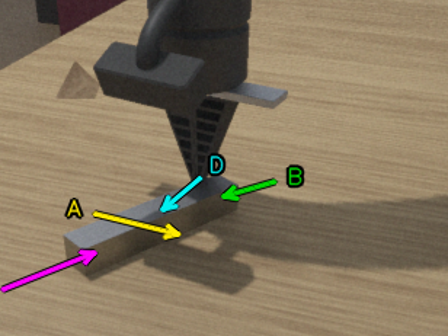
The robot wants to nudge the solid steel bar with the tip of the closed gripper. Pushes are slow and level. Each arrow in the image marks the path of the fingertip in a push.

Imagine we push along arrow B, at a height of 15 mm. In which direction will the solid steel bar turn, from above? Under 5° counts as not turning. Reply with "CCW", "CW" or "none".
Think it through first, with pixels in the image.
The push goes from (274, 181) to (224, 196).
In the image, it goes mostly left.
The center of mass is at (156, 221). Projected to the push's height, it's at (156, 216).
The push's line passes through the center of mass.
Pushing left, through the center of mass, slides it with almost no turn.
Answer: none
